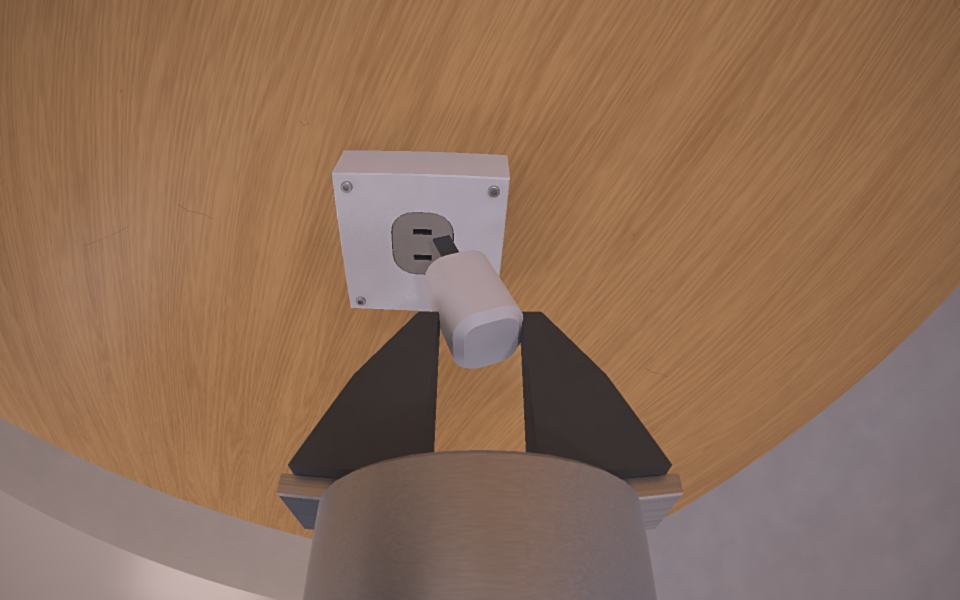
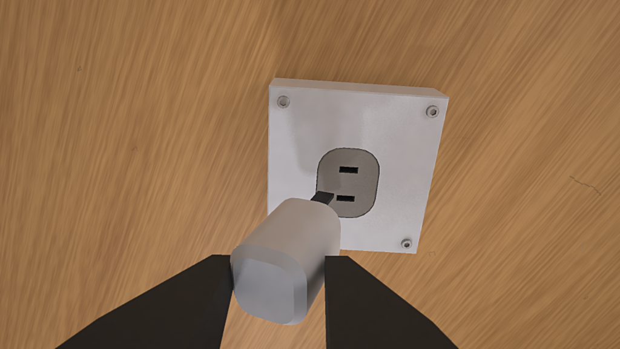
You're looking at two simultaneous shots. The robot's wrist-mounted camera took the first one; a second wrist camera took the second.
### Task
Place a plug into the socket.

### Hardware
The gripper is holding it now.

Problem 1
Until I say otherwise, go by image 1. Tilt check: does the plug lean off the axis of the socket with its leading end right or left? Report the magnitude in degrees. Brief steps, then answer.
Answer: Leading end at (441,251)
50 mm back along its center line: (491,343)
If it were straight, that would be at (432,351)
The difference has a component of 58.1 px right
At about 3.3 px/mm, that's 58.1 / 3.3 = 17.6 mm
Its rear end leans asin(17.6 / 50) = 21° that way, so its leading end points left
=> left, 21 degrees
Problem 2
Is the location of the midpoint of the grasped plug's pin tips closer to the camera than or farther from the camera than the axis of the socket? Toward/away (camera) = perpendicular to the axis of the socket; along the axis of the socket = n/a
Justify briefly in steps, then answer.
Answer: Image 1: leading end at (441,251), socket at (422,244)
Image 2: leading end at (326,208), socket at (347,184)
Let g be the gap along the axis, d the offset away from image 1's camera, and s the offset to the right in image 1
s ≈ 7.8 mm
In image 1 it looks 1.4 mm out along the axis: 0.59 g + 0.8 d - 0.03 s = 1.4
In image 2 it looks 7.5 mm out along the axis: 0.42 g - 0.84 d - 0.34 s = 7.5
Solving: g = 11.4 mm, d = -6.4 mm
=> closer
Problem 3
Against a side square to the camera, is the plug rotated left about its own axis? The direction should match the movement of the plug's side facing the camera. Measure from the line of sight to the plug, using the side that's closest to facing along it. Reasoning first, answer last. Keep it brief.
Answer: Across its leading end, its midline runs from (433,253) to (449,249)
Square to the camera, that would run from (434,255) to (449,247)
So it's rolled about 20° right
=> no
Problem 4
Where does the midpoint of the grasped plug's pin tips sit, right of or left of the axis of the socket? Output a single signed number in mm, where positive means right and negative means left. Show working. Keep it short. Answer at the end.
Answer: Leading end at (441,251), socket at (422,244)
Gap along the axis ≈ 11.3 mm
Pushed straight in, it lands at (443,234)
Its miss has a component of 19.5 px right
Scale that way ≈ 2.51 px/mm
Offset = 19.5 / 2.51 = 7.8 mm
=> 7.8
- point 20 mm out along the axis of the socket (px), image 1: (417,276)
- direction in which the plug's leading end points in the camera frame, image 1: [-0.36, -0.63, 0.69]
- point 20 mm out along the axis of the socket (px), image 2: (351,207)
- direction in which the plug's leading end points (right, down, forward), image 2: [0.36, -0.37, 0.86]
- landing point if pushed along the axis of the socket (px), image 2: (325,195)
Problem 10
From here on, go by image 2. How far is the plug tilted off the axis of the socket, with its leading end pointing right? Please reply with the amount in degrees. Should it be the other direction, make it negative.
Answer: 21
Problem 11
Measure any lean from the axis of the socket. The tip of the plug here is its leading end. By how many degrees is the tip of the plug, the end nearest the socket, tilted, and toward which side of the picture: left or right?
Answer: 21° to the right
